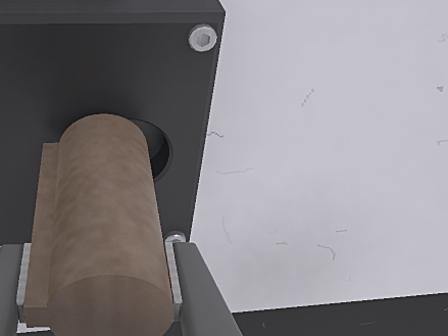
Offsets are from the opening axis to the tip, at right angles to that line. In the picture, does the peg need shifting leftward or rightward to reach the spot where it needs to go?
It needs shifting rightward.

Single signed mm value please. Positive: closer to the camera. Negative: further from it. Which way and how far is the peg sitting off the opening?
7.5
